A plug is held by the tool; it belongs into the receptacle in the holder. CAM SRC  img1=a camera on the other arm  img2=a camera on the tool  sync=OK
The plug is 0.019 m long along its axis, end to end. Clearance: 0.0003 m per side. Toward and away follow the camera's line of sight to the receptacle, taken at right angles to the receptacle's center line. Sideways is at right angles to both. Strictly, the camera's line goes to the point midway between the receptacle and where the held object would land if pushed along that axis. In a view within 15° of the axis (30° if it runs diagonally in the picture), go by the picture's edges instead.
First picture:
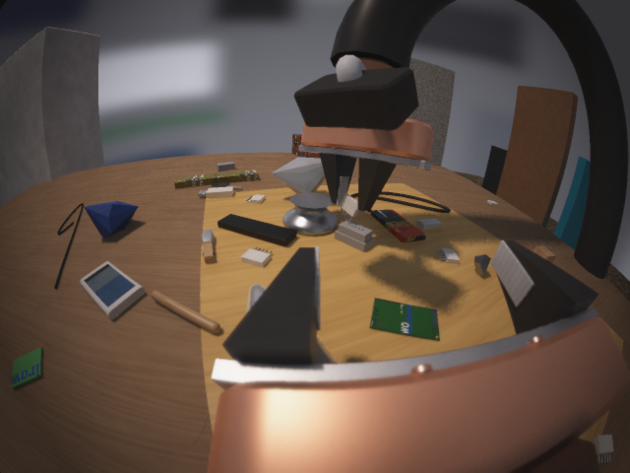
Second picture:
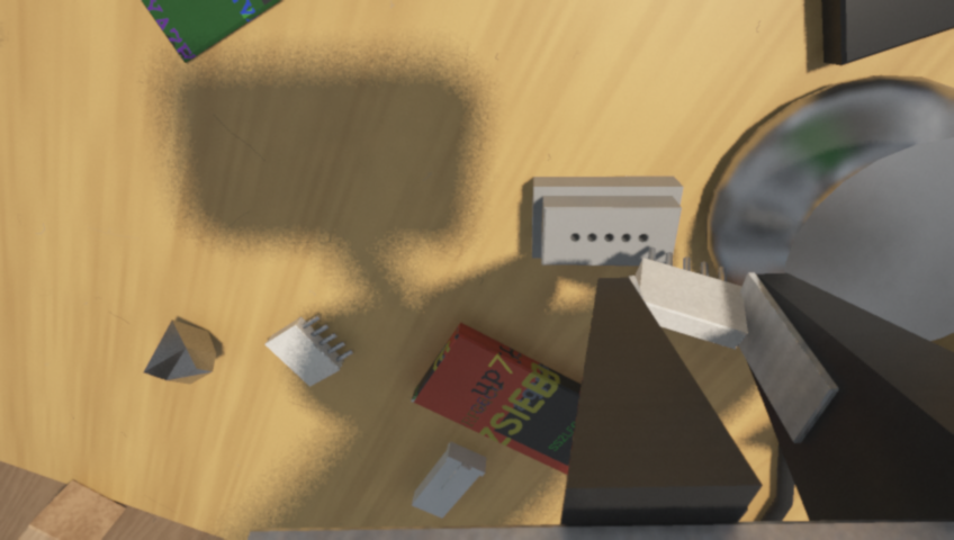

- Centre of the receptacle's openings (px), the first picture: (356, 227)
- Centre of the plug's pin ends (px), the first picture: (344, 217)
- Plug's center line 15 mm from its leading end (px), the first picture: (351, 203)
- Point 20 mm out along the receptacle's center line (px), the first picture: (359, 205)
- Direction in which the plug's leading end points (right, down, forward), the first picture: [-0.37, 0.80, 0.48]
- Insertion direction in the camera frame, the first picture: [-0.07, 0.86, 0.50]
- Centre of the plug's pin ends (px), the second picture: (686, 259)
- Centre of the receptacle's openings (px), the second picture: (609, 238)
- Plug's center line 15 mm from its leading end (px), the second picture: (686, 309)
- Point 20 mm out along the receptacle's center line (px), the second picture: (627, 286)
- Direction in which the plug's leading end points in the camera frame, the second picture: [0.32, -0.62, 0.72]
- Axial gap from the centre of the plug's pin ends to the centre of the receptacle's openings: 2.8 mm
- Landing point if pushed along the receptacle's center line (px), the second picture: (682, 253)
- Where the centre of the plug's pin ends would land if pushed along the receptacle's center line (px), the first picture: (343, 220)
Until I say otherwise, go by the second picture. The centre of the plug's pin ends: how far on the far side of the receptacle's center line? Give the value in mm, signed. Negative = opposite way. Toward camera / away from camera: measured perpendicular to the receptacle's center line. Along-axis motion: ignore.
10.8
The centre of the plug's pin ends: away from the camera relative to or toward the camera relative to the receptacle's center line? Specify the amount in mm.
Away, 10.8 mm
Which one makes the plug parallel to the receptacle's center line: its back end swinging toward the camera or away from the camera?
Toward
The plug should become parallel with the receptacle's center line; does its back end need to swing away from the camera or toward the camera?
Toward
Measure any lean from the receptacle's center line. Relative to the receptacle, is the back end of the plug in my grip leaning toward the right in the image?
No
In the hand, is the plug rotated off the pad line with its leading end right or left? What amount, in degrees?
Right, 18°
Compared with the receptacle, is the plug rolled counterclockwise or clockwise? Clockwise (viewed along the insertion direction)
Clockwise
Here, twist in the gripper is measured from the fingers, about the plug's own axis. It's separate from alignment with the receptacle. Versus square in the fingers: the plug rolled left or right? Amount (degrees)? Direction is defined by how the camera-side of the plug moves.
Right, 9°
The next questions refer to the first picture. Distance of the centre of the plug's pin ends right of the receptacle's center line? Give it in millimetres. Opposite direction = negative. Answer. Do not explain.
-11.6
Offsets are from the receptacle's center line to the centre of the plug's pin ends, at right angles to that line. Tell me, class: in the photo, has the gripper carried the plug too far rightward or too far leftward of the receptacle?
It has carried it too far leftward.
